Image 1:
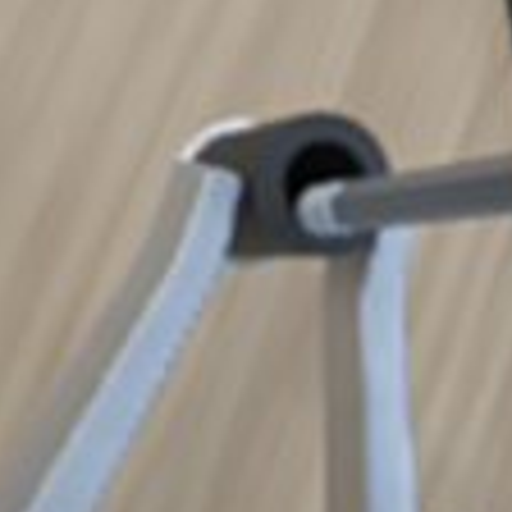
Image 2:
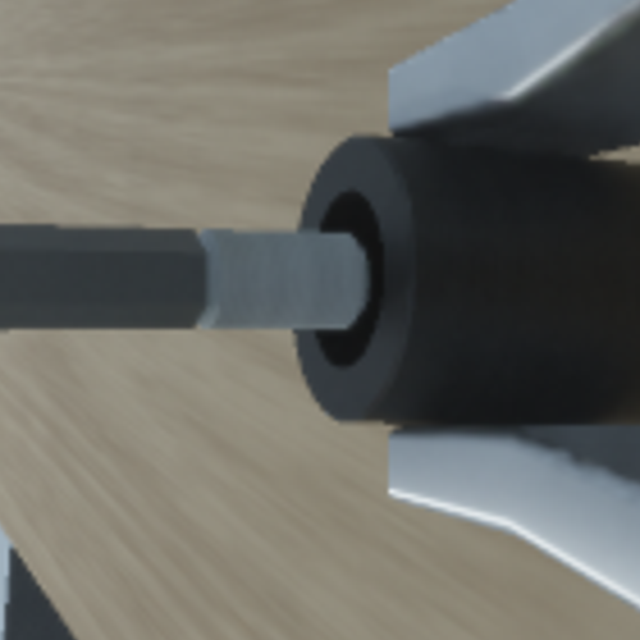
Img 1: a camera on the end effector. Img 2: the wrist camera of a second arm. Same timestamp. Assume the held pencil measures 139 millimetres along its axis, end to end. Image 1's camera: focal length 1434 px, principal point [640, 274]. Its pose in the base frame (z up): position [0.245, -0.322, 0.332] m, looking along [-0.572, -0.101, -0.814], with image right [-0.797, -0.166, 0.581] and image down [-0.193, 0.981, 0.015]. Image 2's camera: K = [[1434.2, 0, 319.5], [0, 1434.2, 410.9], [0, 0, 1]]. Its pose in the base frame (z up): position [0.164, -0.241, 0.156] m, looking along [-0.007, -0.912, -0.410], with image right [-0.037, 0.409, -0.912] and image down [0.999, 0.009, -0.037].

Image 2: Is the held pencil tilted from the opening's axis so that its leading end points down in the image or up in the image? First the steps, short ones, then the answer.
Leading end at [354, 281]
20 mm back along its center line: [118, 278]
If it were straight, that would be at [118, 267]
The difference has a component of 10.5 px down in the image
At about 13.06 px/mm, that's 10.5 / 13.06 = 0.8 mm
Its rear end leans asin(0.8 / 20) = 2° that way, so its leading end points up in the image
Final answer: Up
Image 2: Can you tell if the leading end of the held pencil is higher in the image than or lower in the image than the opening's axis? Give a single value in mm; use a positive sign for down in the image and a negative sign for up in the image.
0.1
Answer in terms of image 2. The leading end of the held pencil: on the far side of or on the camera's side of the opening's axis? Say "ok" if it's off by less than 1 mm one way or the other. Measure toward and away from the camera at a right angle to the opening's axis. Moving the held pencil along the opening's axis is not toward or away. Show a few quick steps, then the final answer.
Image 2: leading end at [354, 281], opening at [344, 279]
Image 1: leading end at [320, 211], opening at [326, 184]
Let g be the gap along the axis, d the offset away from image 2's camera, and s the offset downward in image 2
s ≈ 0.1 mm
In image 2 it looks -0.8 mm out along the axis: 0.91 g + 0.42 d = -0.8
In image 1 it looks 4.4 mm across the axis (down is positive): -0.9 d - 0.43 s = 4.4
Solving: g = 1.4 mm, d = -4.9 mm
Final answer: Camera's side
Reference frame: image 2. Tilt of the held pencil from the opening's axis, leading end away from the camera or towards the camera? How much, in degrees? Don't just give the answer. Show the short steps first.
Leading end at [354, 281]
20 mm back along its center line: [118, 278]
If it were straight, that would be at [118, 267]
The difference has a component of 0.4 px away from the camera
At about 3.55 px/mm, that's 0.4 / 3.55 = 0.1 mm
Its rear end leans asin(0.1 / 20) = 0° that way
Final answer: 0°
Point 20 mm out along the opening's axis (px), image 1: [374, 178]
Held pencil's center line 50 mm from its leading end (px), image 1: [445, 193]
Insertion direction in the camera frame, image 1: [-0.56, 0.00, 0.83]
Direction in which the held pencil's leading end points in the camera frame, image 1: [-0.53, 0.01, 0.85]
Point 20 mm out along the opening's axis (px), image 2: [119, 267]
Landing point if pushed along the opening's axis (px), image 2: [369, 282]
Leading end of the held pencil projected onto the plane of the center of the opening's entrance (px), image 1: [317, 211]
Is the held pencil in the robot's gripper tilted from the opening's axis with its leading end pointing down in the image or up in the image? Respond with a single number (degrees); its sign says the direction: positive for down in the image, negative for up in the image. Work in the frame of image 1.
1
